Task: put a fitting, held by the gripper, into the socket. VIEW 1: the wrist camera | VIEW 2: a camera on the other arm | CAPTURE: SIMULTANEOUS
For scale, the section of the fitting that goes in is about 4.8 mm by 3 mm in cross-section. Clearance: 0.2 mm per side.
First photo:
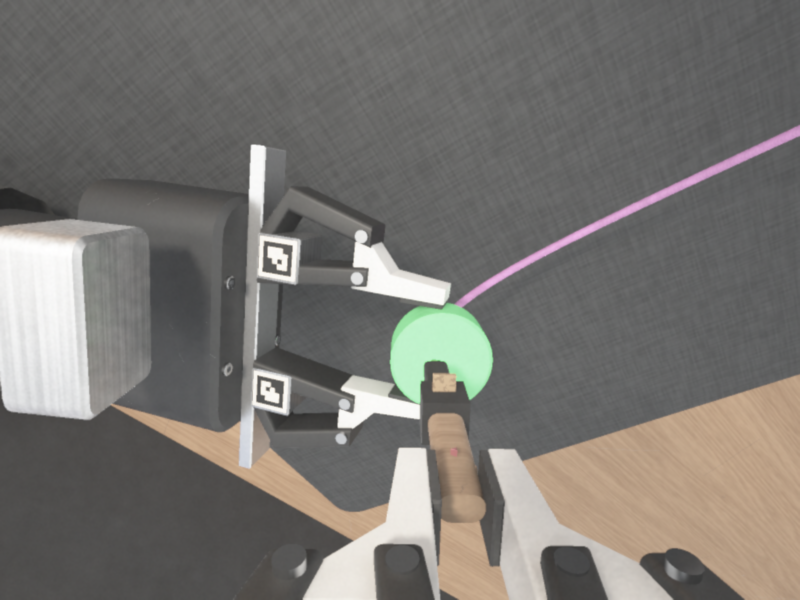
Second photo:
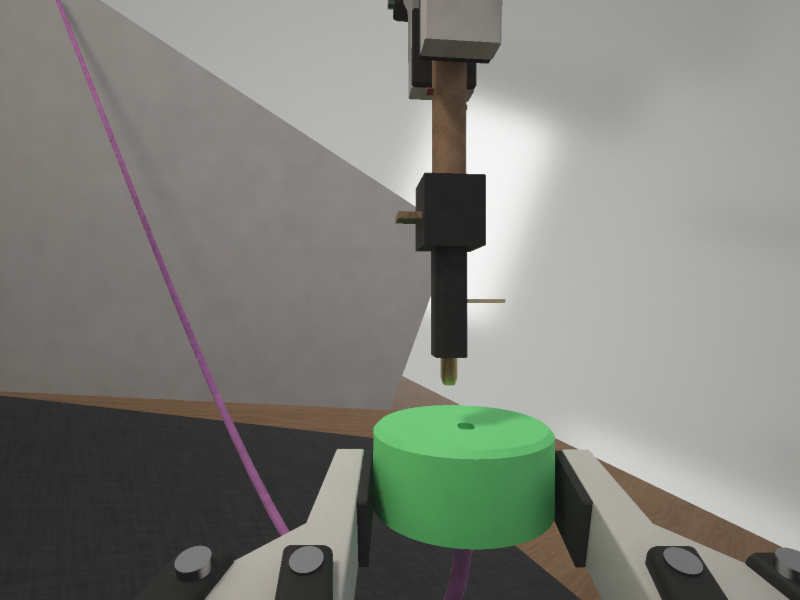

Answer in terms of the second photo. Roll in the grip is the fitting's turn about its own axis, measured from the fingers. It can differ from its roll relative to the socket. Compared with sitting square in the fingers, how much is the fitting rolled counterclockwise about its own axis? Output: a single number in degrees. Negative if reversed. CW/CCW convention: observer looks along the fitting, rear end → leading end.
0

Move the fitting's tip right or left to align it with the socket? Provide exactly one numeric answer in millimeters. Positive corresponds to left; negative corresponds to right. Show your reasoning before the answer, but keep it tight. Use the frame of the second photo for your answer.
Leading end at (448, 384), socket at (465, 426)
Gap along the axis ≈ 8.8 mm
Pushed straight in, it lands at (448, 428)
Its miss has a component of 17.3 px left
Scale that way ≈ 5.07 px/mm
Offset = 17.3 / 5.07 = 3.4 mm
Final answer: -3.4

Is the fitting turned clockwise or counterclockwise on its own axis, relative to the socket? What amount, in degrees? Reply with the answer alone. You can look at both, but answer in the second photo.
Counterclockwise, 6 degrees

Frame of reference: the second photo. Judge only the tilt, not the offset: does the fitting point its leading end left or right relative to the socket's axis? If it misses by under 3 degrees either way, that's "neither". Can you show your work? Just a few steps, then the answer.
Leading end at (448, 384)
50 mm back along its center line: (448, 130)
If it were straight, that would be at (448, 130)
The difference has a component of 0.0 px right
At about 5.09 px/mm, that's 0.0 / 5.09 = 0.0 mm
Its rear end leans asin(0.0 / 50) = 0° that way
Final answer: neither
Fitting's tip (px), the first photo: (434, 363)
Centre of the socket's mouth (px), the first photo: (435, 364)
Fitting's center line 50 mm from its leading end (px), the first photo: (450, 447)
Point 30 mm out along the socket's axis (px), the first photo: (443, 403)
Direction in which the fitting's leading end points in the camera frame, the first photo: [0.00, -0.25, 0.97]
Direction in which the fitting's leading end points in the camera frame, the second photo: [0.00, 1.00, -0.01]
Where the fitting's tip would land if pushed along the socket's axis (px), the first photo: (432, 353)
